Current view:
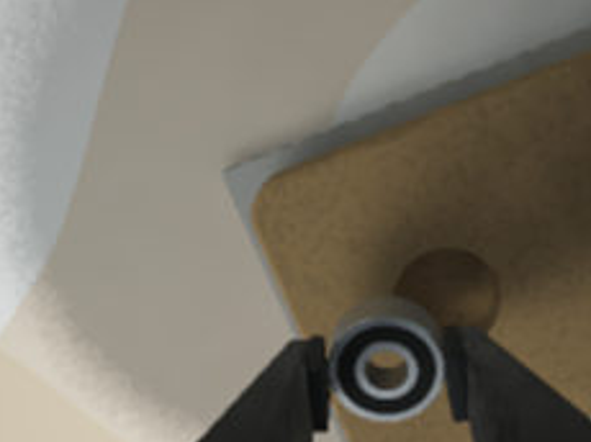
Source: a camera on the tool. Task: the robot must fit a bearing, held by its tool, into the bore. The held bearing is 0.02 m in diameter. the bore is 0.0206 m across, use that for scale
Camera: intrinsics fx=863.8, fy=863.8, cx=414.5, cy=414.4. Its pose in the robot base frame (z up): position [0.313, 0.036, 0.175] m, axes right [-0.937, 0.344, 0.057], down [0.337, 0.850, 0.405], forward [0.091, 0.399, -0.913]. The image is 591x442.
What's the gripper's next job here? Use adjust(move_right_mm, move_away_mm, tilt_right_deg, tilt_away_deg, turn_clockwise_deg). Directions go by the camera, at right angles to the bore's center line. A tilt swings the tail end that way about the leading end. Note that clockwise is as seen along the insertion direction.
adjust(12.5, -2.6, 3, -5, 0)
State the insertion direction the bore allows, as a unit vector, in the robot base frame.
[0.00, 0.00, -1.00]
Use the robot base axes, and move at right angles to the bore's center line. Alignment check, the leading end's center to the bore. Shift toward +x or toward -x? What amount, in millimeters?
-x, 13 mm
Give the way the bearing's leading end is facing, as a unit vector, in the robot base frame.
[-0.07, -0.08, -0.99]
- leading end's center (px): x=386, y=348
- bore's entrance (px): x=447, y=301
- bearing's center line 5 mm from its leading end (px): x=386, y=361
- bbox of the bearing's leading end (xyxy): [330, 296, 442, 398]
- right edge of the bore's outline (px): x=500, y=291
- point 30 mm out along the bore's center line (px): x=464, y=356
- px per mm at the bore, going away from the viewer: 5.1
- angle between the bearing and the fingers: 4°
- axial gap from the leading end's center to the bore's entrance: 12 mm
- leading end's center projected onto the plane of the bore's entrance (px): x=385, y=327
